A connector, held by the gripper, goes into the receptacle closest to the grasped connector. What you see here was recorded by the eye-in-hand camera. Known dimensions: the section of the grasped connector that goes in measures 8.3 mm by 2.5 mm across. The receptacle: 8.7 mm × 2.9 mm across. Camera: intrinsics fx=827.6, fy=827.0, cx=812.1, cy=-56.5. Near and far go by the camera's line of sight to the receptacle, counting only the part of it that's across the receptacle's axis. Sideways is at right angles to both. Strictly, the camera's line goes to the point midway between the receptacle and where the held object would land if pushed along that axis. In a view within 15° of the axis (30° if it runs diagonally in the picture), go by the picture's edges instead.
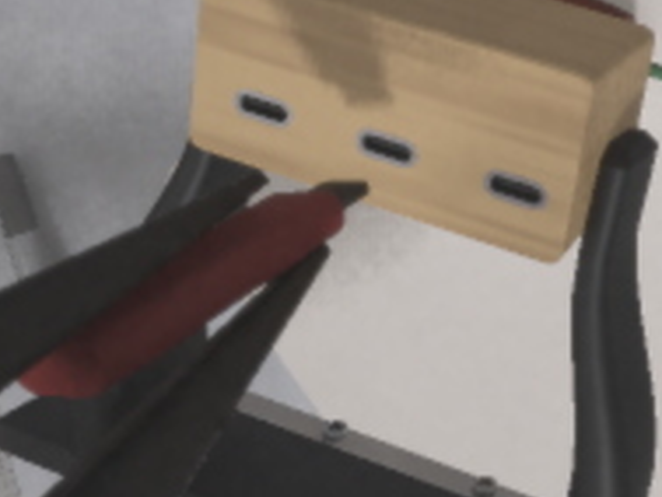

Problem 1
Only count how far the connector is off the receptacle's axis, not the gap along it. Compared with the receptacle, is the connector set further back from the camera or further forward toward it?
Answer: Further forward
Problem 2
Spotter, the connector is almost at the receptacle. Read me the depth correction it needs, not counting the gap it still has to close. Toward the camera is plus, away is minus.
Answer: -2 mm
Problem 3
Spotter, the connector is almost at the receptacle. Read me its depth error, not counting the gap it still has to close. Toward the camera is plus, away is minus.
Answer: +2 mm
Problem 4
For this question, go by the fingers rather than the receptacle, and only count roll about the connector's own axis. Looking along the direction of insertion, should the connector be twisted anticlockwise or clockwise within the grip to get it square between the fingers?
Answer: anticlockwise
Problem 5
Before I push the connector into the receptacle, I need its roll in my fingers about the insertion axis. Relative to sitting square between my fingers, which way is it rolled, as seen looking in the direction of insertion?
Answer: Clockwise
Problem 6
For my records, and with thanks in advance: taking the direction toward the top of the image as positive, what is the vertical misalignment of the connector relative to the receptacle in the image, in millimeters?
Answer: -2 mm
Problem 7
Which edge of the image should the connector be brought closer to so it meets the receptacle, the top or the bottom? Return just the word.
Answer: top
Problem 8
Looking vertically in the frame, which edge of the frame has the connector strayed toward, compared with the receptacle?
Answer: The bottom edge
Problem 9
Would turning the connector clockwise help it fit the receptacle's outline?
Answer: Yes.
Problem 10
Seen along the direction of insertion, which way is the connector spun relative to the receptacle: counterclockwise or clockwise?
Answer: It's spun counterclockwise.
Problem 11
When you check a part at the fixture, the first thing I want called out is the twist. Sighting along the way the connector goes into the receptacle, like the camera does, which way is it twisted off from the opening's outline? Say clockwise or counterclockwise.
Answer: counterclockwise
